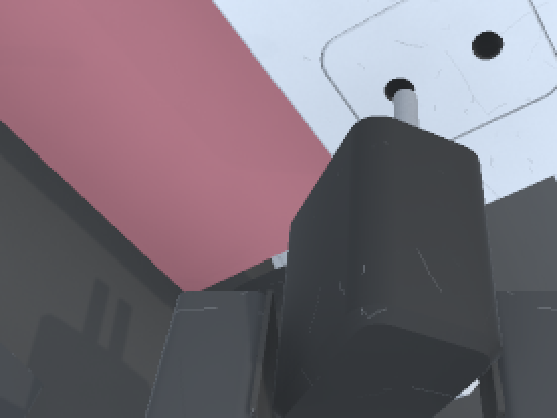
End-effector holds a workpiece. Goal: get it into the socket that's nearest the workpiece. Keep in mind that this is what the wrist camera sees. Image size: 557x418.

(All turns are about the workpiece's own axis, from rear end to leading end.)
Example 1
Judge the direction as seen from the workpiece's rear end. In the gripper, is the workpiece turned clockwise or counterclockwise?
clockwise

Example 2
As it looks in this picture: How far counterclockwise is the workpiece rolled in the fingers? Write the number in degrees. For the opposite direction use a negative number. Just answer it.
-27

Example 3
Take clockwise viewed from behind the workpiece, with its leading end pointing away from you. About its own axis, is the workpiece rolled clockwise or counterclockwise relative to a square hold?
clockwise
